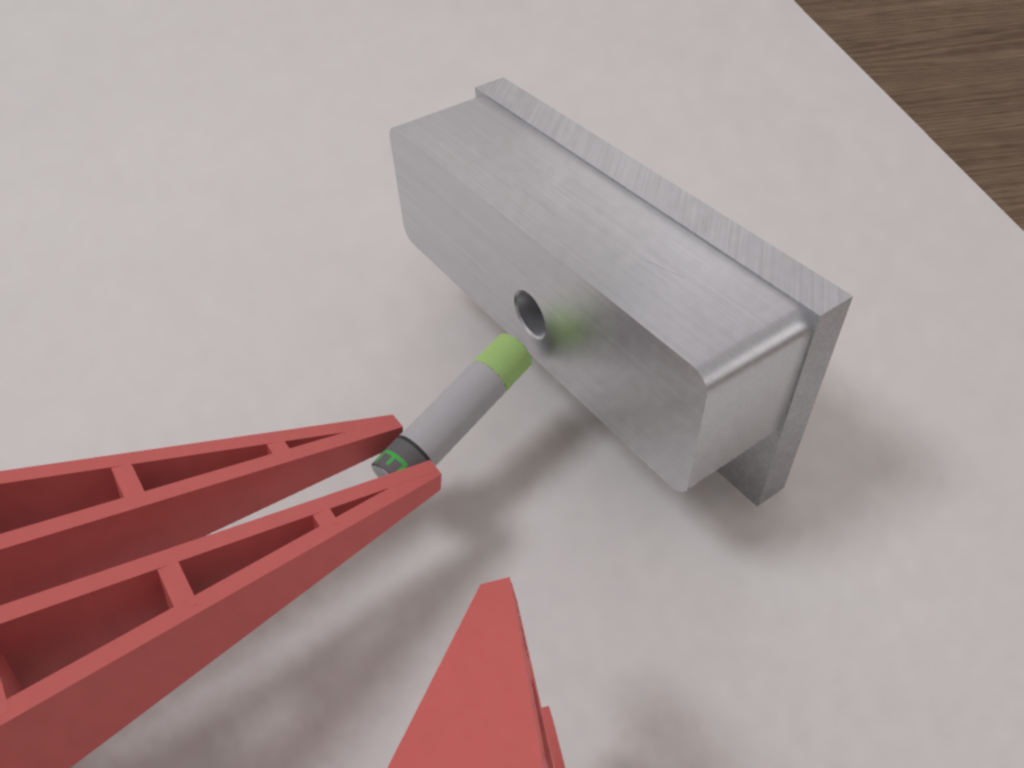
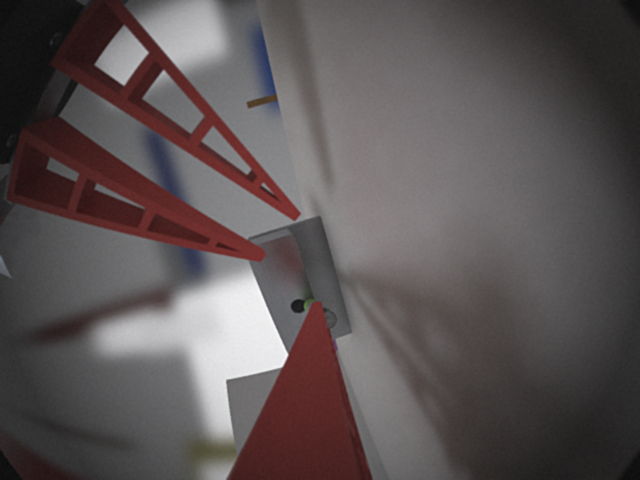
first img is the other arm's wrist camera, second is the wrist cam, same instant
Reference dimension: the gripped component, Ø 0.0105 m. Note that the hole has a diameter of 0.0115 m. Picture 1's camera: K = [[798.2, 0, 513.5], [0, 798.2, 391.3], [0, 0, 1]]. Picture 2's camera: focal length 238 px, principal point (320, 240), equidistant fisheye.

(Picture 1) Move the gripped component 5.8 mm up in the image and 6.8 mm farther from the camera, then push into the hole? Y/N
No. That move goes the wrong way. Swing the gripped component's back end 16.8° up in the image and 3.6° farther from the camera, pivoting on its tip. Move the gripped component 5.8 mm up in the image and 6.8 mm closer to the camera. Then slide it straight in.
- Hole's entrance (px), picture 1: (529, 314)
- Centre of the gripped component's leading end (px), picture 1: (515, 349)
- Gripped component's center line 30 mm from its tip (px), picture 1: (431, 436)
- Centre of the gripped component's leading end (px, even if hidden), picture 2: (311, 305)
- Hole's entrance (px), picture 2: (298, 306)
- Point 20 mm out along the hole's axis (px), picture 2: (301, 320)
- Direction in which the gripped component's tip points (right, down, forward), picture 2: [-0.24, 0.08, 0.97]
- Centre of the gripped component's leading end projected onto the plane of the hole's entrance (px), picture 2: (310, 303)
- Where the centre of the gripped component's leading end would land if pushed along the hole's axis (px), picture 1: (529, 342)

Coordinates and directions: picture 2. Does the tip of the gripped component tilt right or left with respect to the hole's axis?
Left

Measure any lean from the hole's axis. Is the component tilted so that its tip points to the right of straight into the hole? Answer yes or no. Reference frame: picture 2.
no
